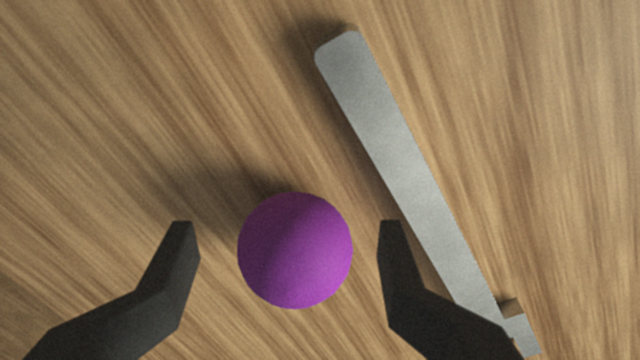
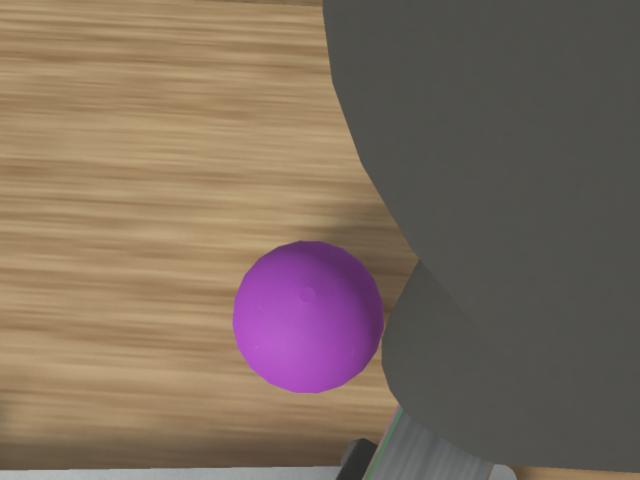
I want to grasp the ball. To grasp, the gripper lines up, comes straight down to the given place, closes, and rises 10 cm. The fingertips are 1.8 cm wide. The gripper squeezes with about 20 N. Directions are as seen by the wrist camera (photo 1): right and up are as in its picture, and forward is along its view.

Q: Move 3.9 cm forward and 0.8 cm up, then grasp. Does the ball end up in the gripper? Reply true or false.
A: false

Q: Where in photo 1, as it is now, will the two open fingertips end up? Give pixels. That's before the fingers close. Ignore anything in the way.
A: [225, 209] and [365, 208]

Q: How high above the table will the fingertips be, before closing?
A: 2.8 cm

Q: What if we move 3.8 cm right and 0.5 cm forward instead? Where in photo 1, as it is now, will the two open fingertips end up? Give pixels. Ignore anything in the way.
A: [310, 239] and [484, 238]

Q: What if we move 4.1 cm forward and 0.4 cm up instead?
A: [225, 218] and [364, 217]

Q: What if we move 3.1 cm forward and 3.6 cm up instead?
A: [219, 143] and [367, 142]

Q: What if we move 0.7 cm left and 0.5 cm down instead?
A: [175, 255] and [356, 254]

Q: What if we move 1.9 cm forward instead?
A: [213, 233] and [371, 232]

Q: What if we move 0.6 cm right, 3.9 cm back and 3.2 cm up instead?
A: [173, 134] and [426, 133]
